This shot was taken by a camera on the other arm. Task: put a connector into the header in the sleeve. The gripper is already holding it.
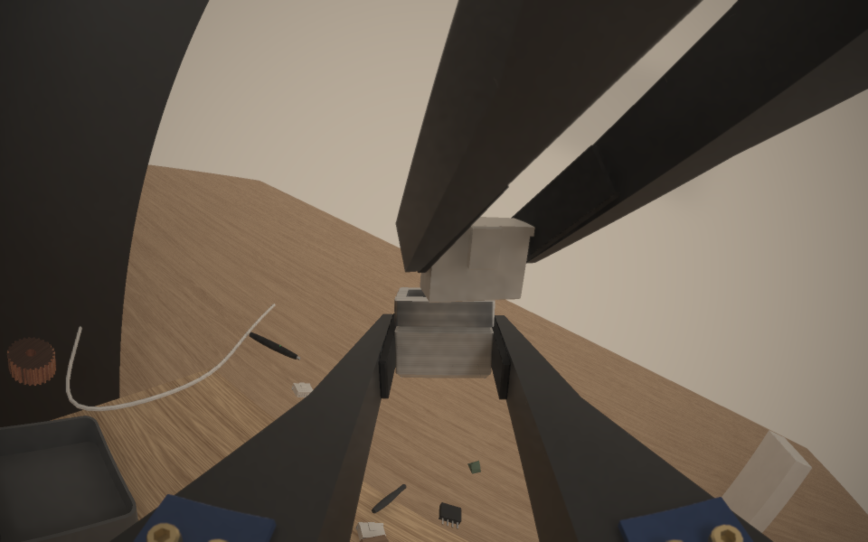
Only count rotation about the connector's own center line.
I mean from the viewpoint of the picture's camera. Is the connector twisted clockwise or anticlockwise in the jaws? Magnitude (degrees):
Clockwise, 9.6 deg

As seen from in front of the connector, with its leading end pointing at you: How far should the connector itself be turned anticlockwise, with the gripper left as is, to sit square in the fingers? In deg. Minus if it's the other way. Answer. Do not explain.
-9.6

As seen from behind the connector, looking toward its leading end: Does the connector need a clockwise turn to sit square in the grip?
No

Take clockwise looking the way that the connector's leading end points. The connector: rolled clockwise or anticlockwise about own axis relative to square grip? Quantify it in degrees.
Clockwise, 9.6 deg
